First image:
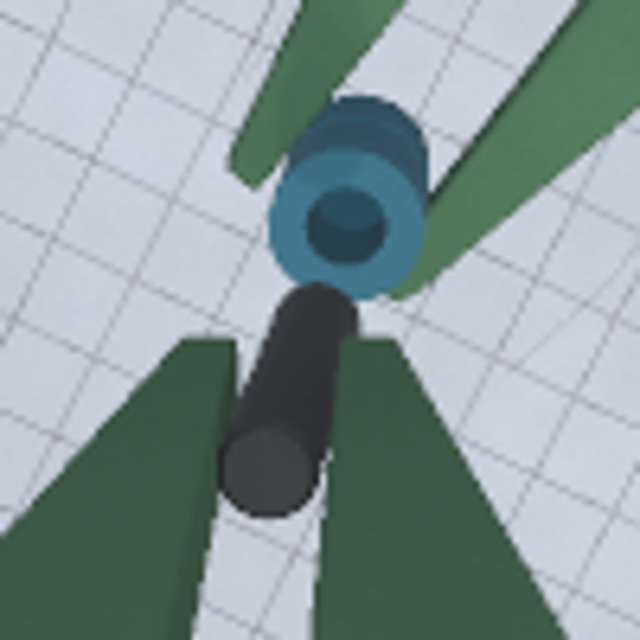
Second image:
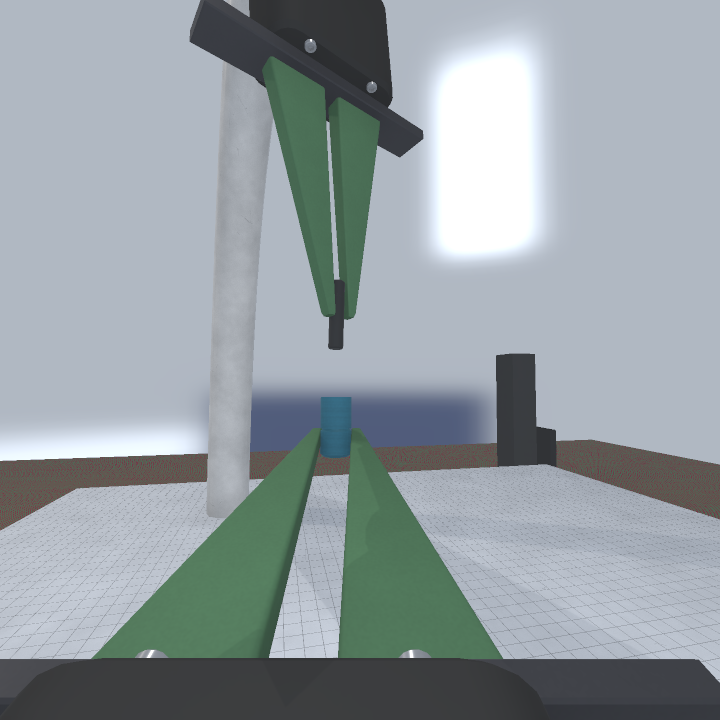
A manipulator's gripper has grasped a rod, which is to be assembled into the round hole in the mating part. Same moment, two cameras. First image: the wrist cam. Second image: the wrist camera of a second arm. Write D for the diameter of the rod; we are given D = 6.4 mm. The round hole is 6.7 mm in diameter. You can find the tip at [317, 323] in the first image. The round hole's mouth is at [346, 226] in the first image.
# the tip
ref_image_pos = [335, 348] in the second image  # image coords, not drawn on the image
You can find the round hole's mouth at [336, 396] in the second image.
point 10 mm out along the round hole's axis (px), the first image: [339, 259]
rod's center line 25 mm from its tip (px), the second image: [337, 292]

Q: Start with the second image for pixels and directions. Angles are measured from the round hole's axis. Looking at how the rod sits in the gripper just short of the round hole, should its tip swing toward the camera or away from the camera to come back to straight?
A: Its tip should swing 2° away from the camera.

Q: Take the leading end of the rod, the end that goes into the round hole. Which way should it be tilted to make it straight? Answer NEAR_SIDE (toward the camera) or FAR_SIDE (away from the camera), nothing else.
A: FAR_SIDE
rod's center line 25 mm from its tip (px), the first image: [276, 444]
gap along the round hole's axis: 20 mm
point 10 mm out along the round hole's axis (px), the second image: [336, 372]
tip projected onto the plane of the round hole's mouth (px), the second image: [335, 396]
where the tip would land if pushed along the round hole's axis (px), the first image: [334, 250]
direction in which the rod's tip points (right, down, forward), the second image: [-0.02, 0.99, -0.13]

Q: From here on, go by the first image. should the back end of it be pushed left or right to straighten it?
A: right

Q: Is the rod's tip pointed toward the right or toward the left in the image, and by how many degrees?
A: Toward the right, 2°
